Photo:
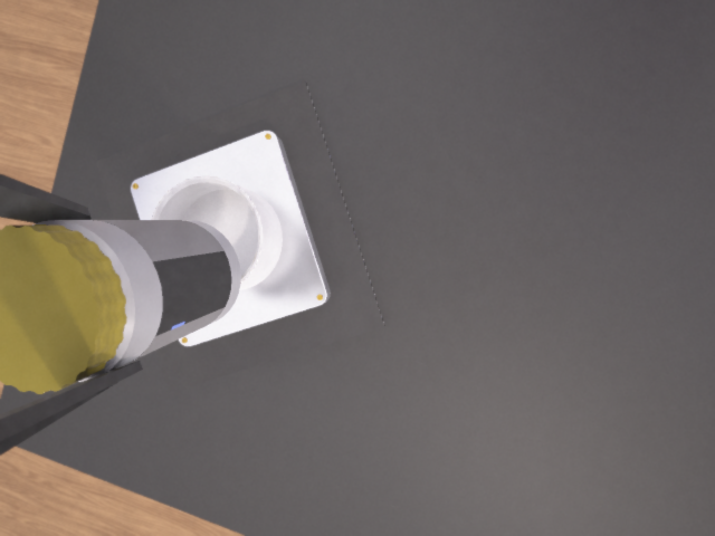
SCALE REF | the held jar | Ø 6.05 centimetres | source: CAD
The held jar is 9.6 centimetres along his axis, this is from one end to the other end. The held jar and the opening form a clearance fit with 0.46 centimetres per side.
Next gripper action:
Swing the held jar's rear end 5° toward the top of the picture and 4° to the near side, pivoting on its leading end. Move the held jar 2.24 cm toward the top of the picture and 0.83 cm to the far side. Then slide it straight in.

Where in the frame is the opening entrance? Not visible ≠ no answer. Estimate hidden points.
[204, 236]

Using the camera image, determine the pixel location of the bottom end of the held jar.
[193, 273]

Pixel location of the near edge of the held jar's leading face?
[239, 274]

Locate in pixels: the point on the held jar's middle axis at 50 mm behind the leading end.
[127, 288]

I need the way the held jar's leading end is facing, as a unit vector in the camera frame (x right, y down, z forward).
[0.19, -0.12, 0.98]

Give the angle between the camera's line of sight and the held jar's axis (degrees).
34°

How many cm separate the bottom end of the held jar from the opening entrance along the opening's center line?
2.86 cm

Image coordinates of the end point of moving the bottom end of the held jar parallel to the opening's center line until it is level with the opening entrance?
[216, 271]

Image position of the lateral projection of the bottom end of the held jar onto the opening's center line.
[179, 233]
